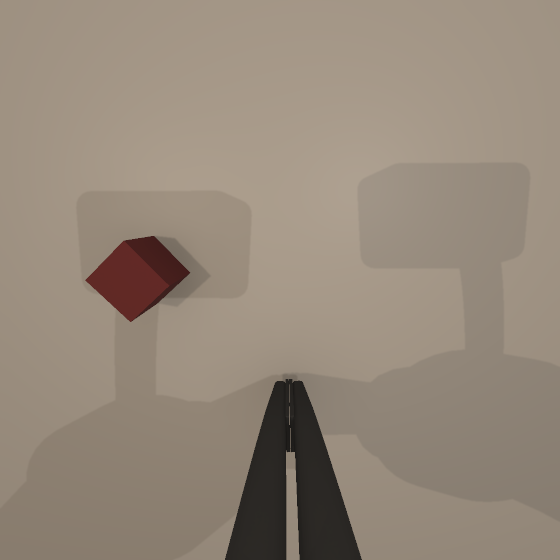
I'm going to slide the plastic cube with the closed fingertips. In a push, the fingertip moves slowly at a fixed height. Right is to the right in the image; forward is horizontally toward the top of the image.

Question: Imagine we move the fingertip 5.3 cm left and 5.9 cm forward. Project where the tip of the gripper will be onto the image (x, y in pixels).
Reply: (168, 276)

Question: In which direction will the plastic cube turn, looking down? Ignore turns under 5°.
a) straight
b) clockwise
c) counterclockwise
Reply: c

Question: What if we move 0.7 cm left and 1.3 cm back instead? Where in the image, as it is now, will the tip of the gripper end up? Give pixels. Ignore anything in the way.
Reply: (275, 417)

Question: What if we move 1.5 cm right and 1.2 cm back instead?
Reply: (318, 415)

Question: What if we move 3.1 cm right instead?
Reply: (353, 395)
